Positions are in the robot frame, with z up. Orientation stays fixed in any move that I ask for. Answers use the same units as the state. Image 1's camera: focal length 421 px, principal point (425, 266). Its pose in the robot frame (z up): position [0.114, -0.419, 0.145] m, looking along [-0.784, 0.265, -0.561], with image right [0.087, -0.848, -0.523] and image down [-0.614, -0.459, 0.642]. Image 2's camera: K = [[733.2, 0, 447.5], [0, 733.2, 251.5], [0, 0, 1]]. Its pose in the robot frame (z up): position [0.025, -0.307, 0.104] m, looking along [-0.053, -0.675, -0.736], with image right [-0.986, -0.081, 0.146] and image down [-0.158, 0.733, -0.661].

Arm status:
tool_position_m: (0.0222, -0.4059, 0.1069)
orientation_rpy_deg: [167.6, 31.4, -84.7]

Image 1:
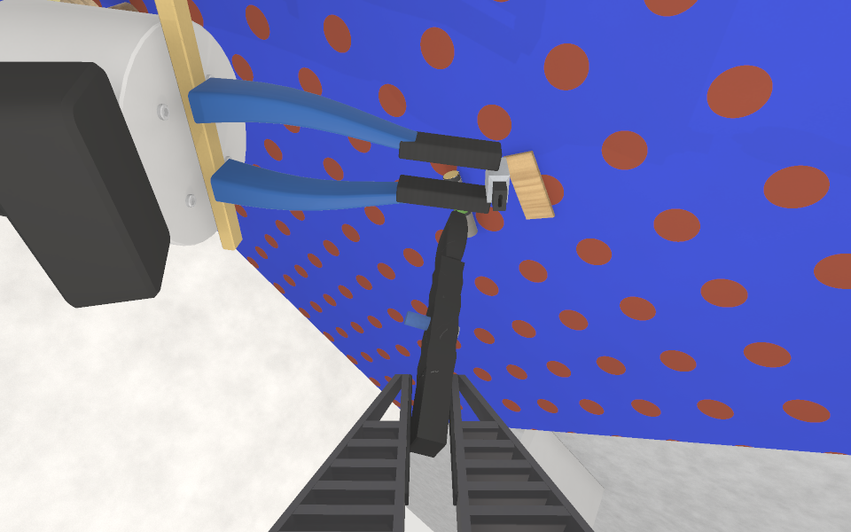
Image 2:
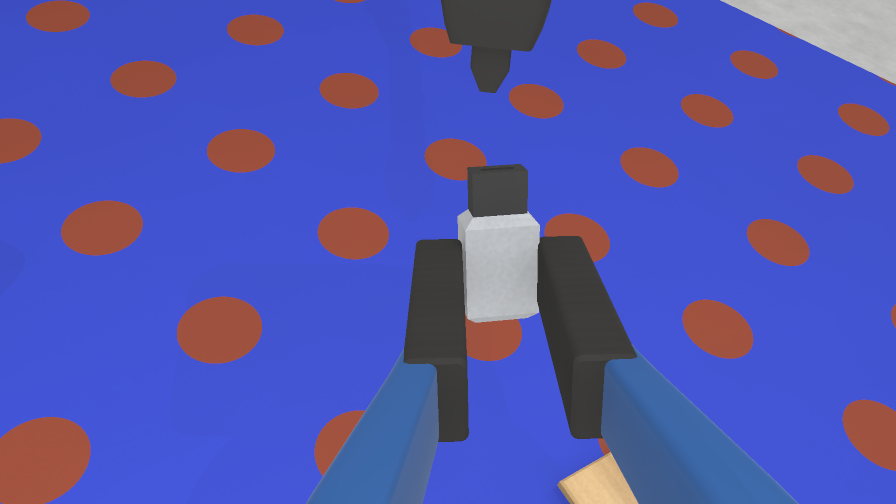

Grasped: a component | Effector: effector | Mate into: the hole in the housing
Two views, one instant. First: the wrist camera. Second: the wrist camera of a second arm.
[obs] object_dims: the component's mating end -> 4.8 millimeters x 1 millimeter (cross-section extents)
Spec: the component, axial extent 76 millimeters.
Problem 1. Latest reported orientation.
[167.6, 31.4, -84.7]
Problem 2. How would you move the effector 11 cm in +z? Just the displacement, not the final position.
(0.0000, 0.0000, 0.1100)
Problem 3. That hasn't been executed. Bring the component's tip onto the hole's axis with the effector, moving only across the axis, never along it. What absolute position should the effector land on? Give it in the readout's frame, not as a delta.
(0.0202, -0.4206, 0.0996)
